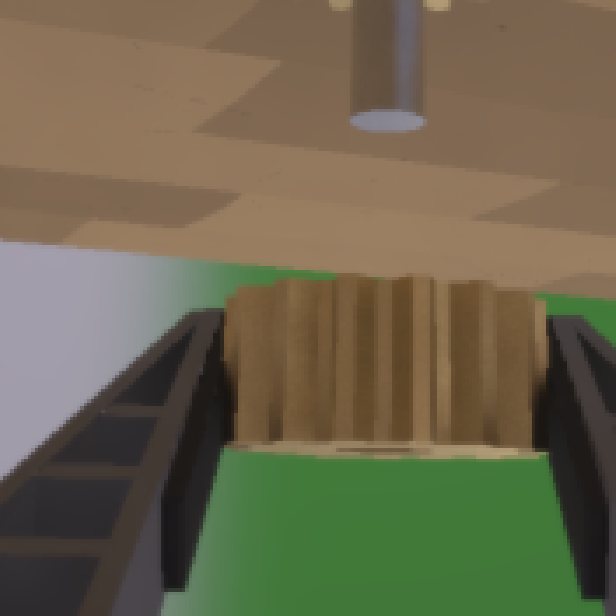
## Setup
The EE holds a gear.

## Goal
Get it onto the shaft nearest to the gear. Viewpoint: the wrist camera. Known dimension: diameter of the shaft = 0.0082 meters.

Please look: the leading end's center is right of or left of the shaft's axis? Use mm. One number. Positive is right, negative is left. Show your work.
Leading end at (385, 301), shaft at (387, 121)
Gap along the axis ≈ 19.3 mm
Pushed straight on, it lands at (387, 121)
Its miss has a component of 0.0 px left
Scale that way ≈ 9.22 px/mm
Offset = 0.0 / 9.22 = 0.0 mm
Final answer: 0.0
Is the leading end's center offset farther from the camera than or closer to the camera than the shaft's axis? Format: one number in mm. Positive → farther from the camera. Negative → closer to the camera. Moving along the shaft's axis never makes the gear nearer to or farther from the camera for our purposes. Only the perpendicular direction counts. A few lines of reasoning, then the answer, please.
Leading end at (385, 301), shaft at (387, 121)
Gap along the axis ≈ 19.3 mm
Pushed straight on, it lands at (387, 121)
Its miss has a component of 0.0 px closer to the camera
Scale that way ≈ 2.66 px/mm
Offset = 0.0 / 2.66 = 0.0 mm
Final answer: 0.0
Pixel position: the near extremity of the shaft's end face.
(387, 110)
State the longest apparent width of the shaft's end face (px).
75 px
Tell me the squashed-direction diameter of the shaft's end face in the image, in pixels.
22 px
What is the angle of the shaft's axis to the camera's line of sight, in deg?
73 deg
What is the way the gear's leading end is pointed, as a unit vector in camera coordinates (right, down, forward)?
[0.02, -0.93, 0.38]
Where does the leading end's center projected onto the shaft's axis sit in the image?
(385, 301)
